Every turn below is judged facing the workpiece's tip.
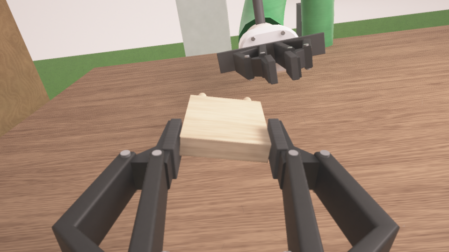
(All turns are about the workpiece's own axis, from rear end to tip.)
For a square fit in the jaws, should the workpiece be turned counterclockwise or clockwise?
clockwise
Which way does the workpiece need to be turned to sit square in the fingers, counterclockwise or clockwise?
clockwise
